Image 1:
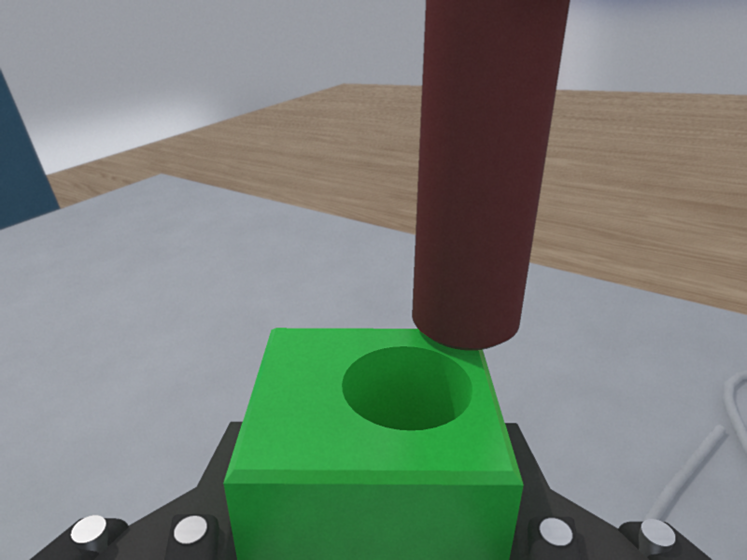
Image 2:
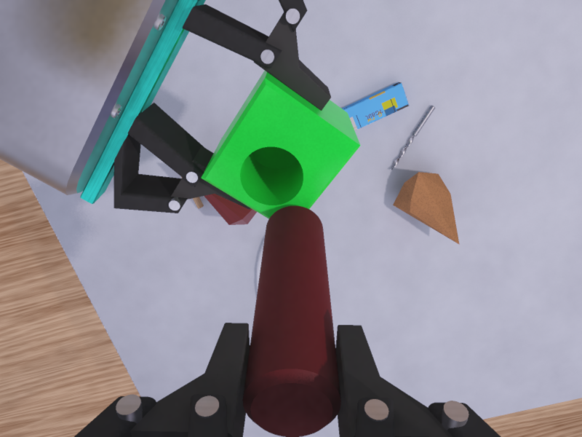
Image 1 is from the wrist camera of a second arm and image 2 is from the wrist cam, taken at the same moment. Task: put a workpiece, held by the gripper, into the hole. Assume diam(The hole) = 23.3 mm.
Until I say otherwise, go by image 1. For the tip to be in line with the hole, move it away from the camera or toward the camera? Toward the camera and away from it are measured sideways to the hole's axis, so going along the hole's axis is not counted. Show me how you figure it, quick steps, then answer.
Image 1: tip at (464, 325), hole at (406, 384)
Image 2: tip at (294, 228), hole at (271, 177)
Let g be the gap along the axis, d the offset away from image 1's camera, and s the offset to the right in image 1
s ≈ 10.1 mm
In image 1 it looks 12.8 mm out along the axis: 0.78 g + 0.63 d - 0.04 s = 12.8
In image 2 it looks 11.6 mm across the axis (right is positive): 0.83 d - 0.56 s = 11.6
Solving: g = 0.1 mm, d = 20.8 mm
Final answer: Toward
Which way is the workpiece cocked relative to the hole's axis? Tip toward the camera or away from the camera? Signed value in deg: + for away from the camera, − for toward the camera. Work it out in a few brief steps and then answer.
If it were straight, the workpiece would be seen about 58° from end-on
It's seen about 58° from end-on
Its back end leans 58 - 58 = 0°
Final answer: 0
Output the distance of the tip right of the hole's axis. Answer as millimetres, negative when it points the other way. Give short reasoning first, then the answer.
Tip at (464, 325), hole at (406, 384)
Gap along the axis ≈ 0.1 mm
Pushed straight in, it lands at (464, 325)
Its miss has a component of 52.6 px right
Scale that way ≈ 5.18 px/mm
Offset = 52.6 / 5.18 = 10.2 mm
Final answer: 10.2
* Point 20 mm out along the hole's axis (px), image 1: (411, 286)
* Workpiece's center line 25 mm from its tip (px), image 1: (475, 213)
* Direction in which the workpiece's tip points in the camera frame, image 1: [0.00, 0.88, 0.47]
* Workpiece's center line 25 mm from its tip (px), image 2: (293, 265)
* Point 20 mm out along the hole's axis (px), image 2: (268, 201)
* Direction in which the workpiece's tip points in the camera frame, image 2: [0.02, -0.48, 0.88]
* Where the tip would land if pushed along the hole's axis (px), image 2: (294, 228)
